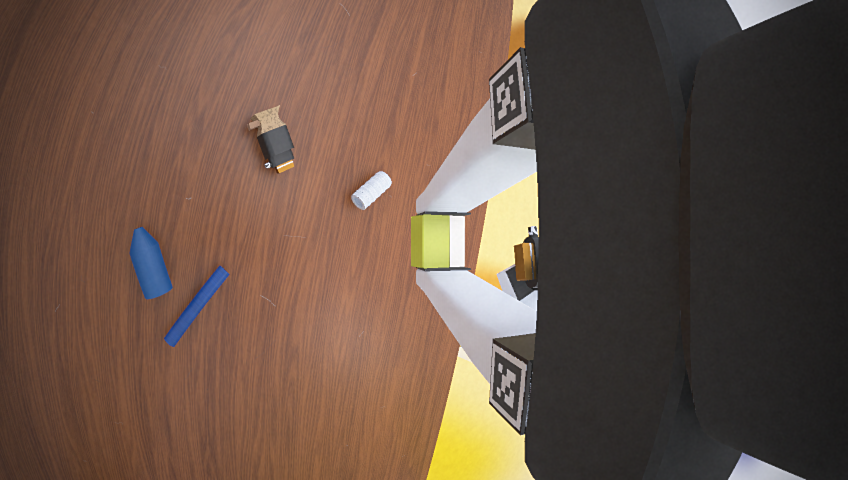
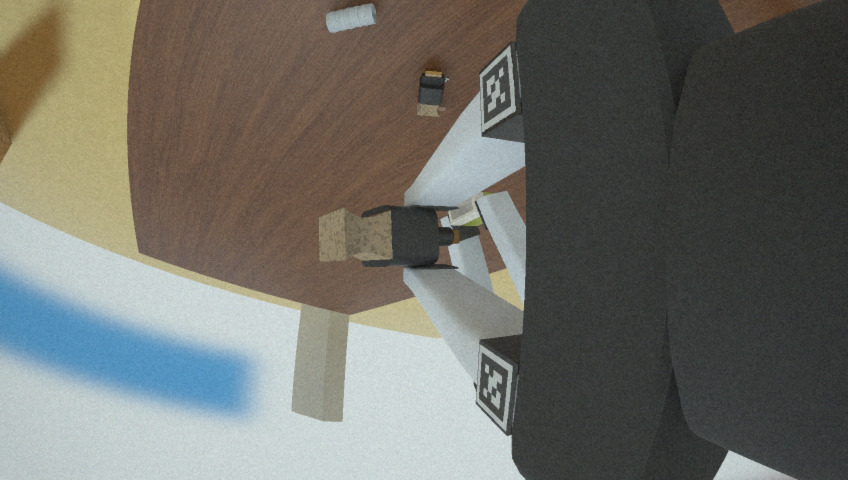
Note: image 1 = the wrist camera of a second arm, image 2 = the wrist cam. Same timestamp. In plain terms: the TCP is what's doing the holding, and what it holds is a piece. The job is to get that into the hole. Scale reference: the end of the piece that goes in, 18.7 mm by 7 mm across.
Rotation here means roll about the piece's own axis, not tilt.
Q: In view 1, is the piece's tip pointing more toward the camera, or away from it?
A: Toward

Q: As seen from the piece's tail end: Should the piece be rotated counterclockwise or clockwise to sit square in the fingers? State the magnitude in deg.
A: 5 degrees clockwise

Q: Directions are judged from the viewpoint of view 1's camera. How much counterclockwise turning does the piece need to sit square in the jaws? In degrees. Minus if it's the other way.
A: +5

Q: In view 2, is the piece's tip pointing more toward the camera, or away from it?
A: Away
